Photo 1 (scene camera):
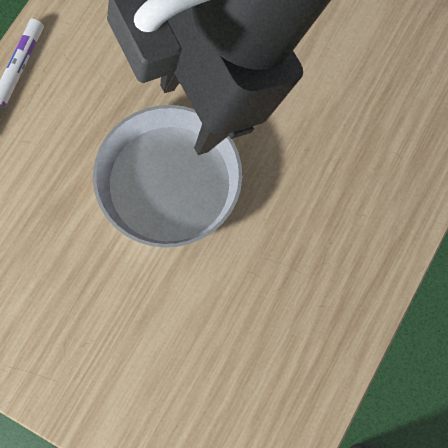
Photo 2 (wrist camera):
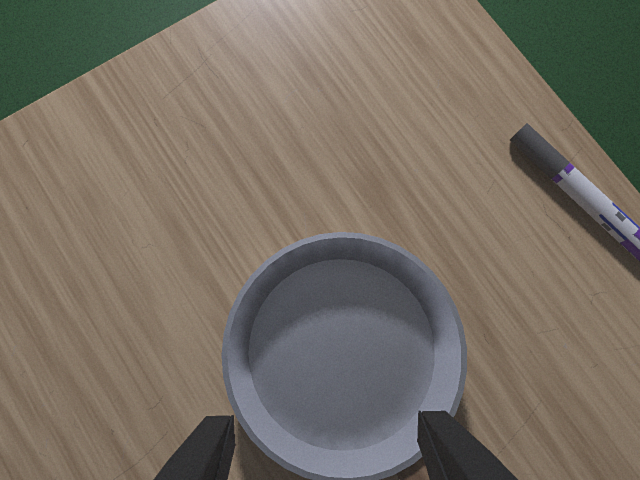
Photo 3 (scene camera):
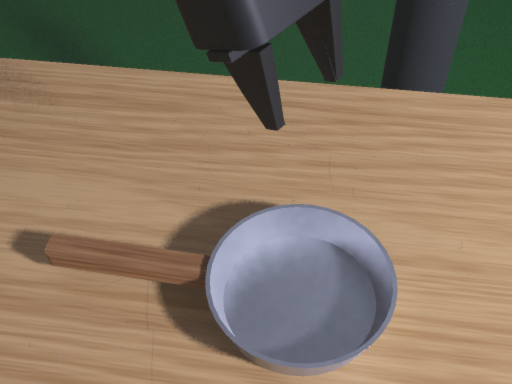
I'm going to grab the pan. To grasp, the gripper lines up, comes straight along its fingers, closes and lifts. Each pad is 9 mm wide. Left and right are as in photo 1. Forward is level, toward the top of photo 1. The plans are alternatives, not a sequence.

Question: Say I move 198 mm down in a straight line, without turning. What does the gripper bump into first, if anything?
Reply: The pan

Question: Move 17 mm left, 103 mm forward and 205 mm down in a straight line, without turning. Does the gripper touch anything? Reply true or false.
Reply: true

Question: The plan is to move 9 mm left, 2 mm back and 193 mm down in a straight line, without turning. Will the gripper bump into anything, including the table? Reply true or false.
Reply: true
